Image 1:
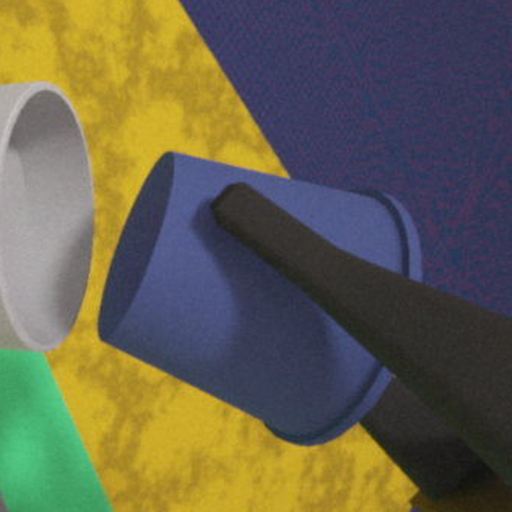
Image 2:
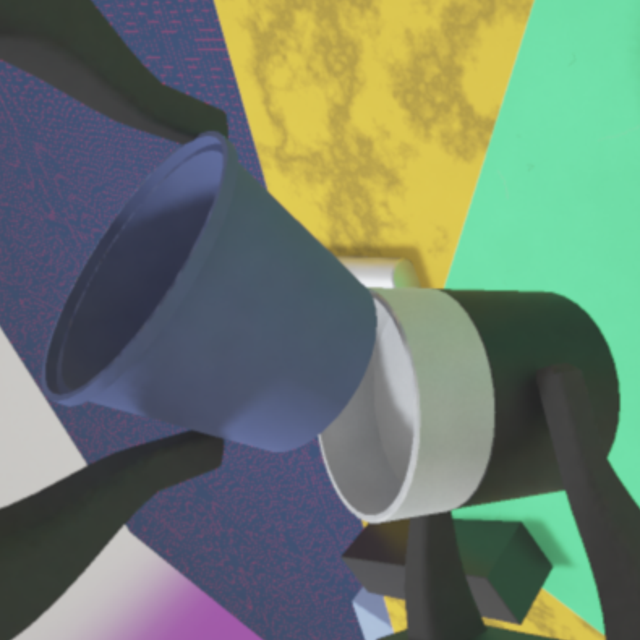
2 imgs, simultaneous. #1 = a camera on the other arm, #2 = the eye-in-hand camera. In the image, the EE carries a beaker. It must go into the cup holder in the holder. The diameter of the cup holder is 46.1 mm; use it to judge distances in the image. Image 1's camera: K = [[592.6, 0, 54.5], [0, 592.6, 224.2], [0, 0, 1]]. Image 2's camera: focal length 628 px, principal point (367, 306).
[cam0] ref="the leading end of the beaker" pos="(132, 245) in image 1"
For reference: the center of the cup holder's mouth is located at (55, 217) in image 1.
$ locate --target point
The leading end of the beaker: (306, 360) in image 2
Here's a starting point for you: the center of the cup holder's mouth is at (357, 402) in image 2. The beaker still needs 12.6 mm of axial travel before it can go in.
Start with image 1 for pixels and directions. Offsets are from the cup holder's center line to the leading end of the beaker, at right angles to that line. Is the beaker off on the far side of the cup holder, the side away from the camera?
Yes
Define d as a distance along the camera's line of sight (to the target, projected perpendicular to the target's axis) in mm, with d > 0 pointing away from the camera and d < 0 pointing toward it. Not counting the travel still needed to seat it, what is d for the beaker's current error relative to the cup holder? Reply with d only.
8.4
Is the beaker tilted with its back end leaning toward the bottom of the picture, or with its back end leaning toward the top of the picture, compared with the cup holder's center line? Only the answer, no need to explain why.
Down
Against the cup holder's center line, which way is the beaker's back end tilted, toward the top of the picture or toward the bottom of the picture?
Down
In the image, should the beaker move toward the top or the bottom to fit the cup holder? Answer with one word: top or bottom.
top
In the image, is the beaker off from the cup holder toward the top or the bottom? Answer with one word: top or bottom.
bottom
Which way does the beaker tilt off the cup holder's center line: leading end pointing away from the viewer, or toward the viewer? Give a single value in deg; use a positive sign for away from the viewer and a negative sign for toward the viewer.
-24.1
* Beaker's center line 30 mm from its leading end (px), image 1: (279, 297)
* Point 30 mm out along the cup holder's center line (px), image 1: (224, 217)
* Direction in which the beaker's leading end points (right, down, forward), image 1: [-0.94, -0.34, -0.05]
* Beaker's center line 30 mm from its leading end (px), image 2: (178, 286)
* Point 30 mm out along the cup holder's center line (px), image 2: (215, 411)
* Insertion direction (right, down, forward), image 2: [0.89, 0.01, 0.45]
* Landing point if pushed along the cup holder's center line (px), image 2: (363, 358)
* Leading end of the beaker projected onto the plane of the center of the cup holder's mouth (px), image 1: (70, 244)
